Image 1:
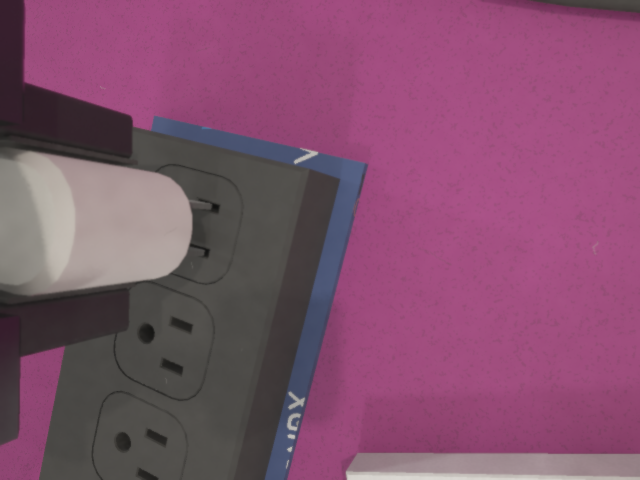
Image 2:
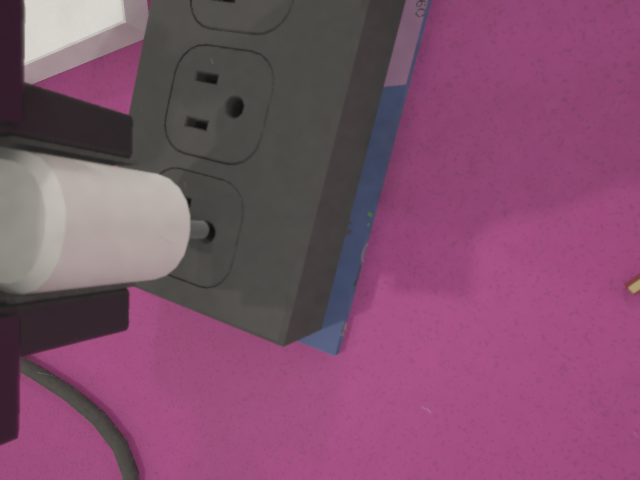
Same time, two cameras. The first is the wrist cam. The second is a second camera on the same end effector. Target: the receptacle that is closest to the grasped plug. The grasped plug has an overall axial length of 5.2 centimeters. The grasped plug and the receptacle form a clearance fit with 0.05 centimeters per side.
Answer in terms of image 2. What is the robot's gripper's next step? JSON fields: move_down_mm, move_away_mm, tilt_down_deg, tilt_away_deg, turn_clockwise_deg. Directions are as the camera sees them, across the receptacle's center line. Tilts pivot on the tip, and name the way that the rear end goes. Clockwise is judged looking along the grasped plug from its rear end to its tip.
{"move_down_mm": 0.3, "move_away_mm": 0.1, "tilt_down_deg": 0, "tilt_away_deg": 0, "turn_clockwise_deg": 4}
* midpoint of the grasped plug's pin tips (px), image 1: [183, 224]
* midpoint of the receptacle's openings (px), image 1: [187, 223]
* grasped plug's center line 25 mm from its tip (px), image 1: [116, 222]
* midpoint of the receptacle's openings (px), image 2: [189, 226]
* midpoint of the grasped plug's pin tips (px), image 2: [185, 225]
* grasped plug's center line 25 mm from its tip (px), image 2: [114, 223]
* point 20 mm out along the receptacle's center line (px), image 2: [136, 225]
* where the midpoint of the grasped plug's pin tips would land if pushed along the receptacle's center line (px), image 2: [189, 225]
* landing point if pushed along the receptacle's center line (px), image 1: [187, 224]
